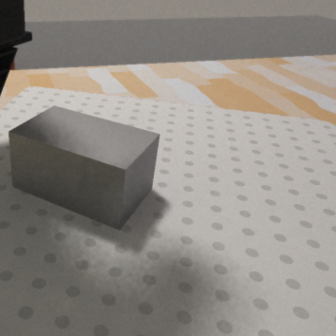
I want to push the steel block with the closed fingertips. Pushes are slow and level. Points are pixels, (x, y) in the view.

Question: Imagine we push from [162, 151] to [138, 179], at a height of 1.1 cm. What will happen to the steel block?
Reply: It slides, and turns clockwise by about 30° (seen from above).
